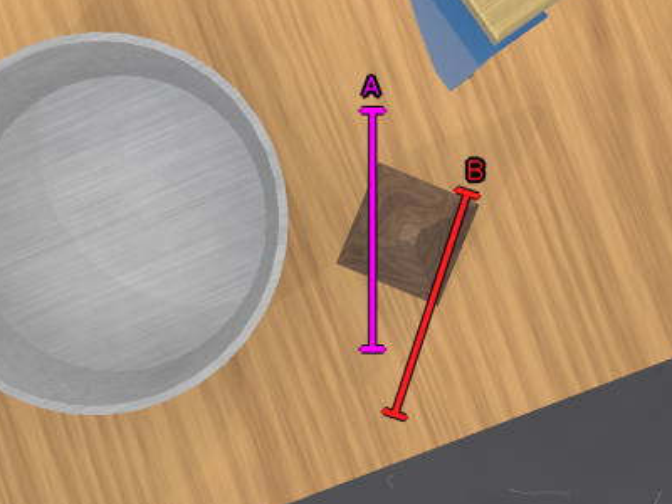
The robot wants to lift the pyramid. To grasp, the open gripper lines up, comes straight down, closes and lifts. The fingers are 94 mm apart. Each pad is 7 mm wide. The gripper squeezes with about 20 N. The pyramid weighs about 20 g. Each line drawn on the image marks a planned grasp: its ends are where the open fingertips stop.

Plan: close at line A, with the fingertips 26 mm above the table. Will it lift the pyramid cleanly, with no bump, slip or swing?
No
